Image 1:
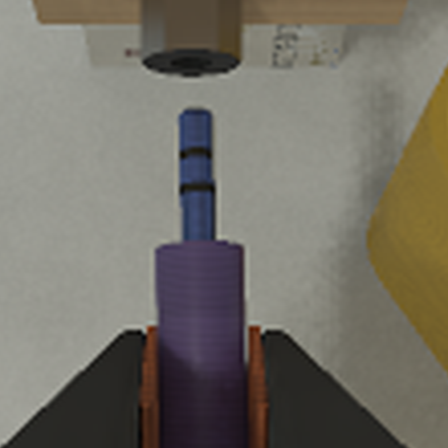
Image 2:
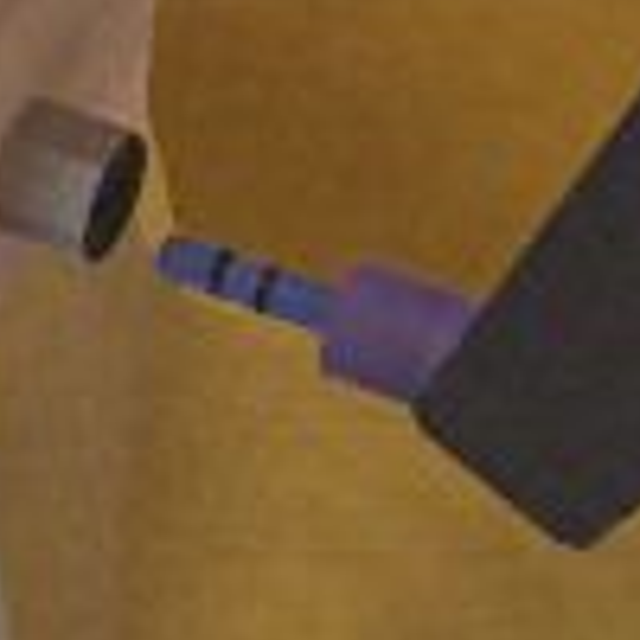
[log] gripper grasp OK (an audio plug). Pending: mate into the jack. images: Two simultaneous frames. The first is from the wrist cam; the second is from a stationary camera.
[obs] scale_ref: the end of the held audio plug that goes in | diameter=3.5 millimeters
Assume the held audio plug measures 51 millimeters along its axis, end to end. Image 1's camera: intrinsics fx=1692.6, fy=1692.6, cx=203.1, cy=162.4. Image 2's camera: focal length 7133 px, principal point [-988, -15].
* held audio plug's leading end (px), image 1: [195, 110]
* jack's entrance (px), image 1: [191, 62]
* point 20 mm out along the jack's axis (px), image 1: [191, 263]
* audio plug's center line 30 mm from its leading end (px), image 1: [203, 412]
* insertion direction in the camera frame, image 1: [0.00, -0.97, 0.22]
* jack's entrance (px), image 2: [115, 198]
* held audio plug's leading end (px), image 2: [163, 252]
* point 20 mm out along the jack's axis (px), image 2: [373, 295]
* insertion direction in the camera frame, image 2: [-0.83, -0.33, 0.45]
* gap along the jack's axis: 4 mm
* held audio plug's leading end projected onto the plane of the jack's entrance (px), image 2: [113, 234]
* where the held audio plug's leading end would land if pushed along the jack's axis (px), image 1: [195, 72]
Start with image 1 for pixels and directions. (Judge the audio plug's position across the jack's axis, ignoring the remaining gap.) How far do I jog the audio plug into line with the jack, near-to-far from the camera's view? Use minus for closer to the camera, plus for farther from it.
-3 mm
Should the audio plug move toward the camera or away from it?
toward
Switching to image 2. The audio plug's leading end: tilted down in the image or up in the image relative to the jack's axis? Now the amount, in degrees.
down, 1.1°
